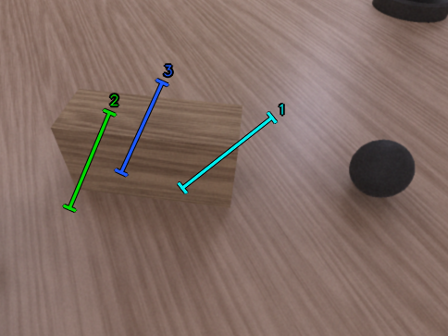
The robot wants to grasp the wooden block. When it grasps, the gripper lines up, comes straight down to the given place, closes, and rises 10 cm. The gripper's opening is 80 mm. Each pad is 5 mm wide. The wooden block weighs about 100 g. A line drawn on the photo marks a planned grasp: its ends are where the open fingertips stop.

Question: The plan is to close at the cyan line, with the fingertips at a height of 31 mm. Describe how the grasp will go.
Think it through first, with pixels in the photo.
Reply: Open fingertips: (182, 188) and (271, 117)
Way in: clear.
The fingers overlap it by 17 mm from their tips.
They meet a corner or a slope.
That's too steep for friction to hold.
Answer: It slips out as the fingers close.
